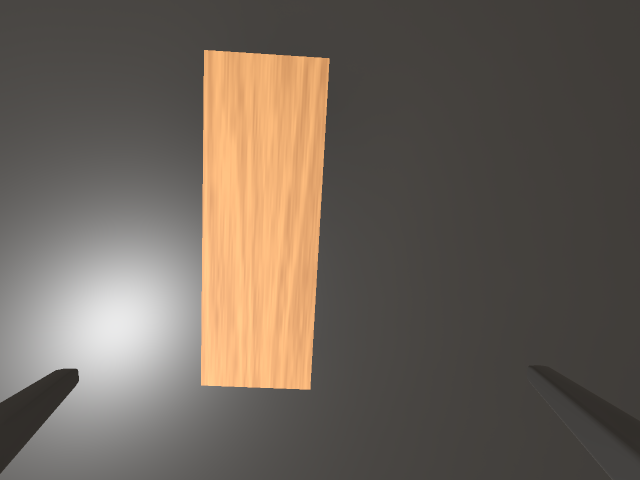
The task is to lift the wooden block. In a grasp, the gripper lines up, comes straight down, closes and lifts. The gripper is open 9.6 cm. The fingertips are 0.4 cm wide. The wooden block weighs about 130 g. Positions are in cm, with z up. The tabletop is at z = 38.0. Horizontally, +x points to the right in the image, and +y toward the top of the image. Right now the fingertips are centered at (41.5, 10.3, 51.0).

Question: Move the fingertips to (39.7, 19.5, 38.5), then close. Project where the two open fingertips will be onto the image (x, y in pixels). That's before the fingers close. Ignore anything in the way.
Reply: (152, 41) and (374, 44)

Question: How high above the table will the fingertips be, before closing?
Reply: 0.5 cm

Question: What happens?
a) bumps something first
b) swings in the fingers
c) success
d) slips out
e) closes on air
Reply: e
